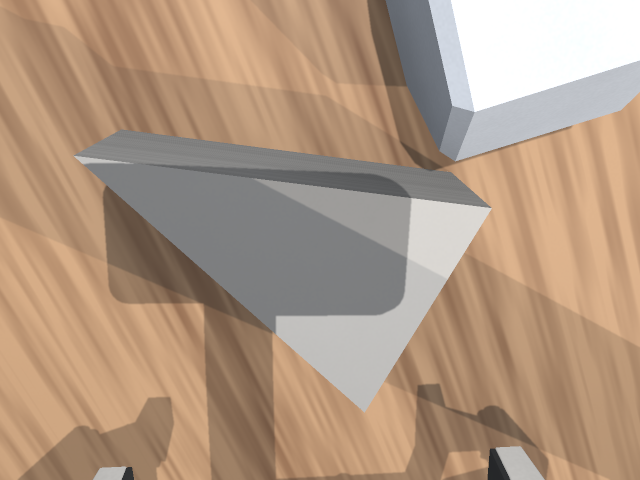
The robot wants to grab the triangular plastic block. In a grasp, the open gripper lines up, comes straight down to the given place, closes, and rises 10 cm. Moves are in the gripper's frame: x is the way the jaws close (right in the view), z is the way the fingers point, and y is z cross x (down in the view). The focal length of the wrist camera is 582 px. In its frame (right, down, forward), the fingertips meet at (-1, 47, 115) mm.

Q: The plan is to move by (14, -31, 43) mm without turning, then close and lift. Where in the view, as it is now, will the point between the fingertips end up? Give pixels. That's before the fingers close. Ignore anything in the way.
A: (358, 249)

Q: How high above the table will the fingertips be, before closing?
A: 22 mm

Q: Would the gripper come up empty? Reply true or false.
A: true

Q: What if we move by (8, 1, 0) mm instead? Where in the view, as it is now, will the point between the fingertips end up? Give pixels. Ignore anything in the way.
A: (351, 476)

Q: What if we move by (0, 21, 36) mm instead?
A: (311, 443)

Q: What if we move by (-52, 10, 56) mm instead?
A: (132, 377)

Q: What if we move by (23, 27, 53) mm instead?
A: (385, 417)
